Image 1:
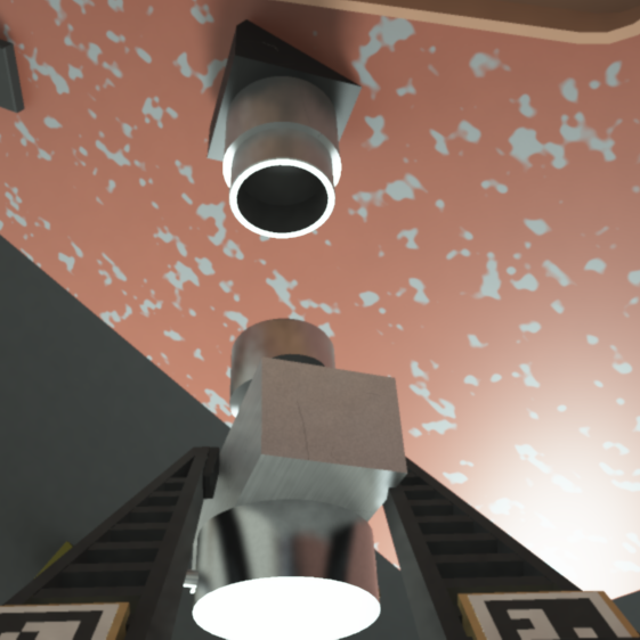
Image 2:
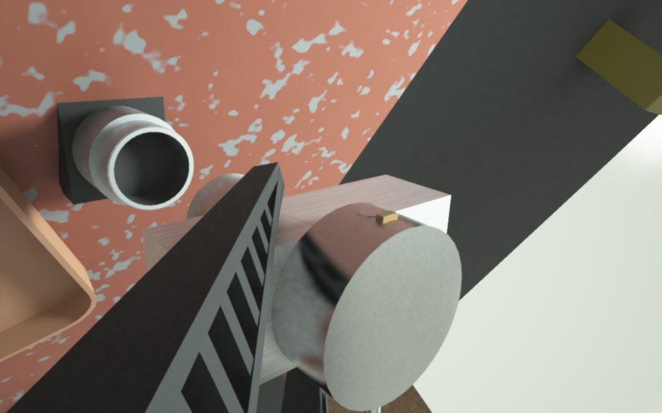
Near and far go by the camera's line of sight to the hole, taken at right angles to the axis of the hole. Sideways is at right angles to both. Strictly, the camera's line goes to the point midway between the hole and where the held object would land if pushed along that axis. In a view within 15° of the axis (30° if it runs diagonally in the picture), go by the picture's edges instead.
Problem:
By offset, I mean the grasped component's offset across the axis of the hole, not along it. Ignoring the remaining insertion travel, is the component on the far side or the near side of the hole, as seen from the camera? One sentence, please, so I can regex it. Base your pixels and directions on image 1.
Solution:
It is on the near side.
